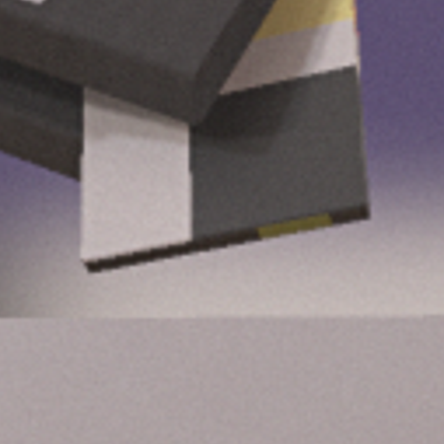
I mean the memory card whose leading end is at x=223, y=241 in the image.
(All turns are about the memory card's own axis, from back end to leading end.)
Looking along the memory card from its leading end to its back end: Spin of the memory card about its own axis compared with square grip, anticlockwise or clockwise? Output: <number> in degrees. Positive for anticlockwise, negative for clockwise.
+17.0
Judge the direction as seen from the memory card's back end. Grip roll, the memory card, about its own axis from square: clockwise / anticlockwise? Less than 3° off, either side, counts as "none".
clockwise
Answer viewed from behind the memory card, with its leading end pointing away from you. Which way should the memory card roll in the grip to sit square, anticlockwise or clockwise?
anticlockwise
